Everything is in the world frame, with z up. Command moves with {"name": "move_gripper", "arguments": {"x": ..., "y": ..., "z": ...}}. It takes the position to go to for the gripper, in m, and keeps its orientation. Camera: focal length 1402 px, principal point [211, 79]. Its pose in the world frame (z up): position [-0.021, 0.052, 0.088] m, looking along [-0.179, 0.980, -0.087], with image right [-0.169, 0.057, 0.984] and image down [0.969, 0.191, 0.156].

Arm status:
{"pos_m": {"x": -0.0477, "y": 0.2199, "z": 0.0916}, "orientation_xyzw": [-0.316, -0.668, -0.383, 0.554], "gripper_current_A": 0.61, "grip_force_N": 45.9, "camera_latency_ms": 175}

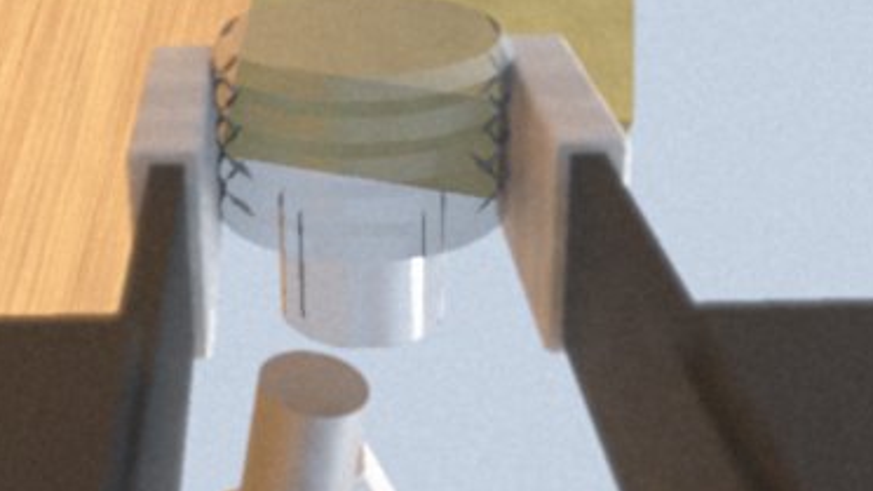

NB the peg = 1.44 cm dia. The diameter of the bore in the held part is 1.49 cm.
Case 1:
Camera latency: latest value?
175 ms
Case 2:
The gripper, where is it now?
{"x": -0.0477, "y": 0.2199, "z": 0.0916}
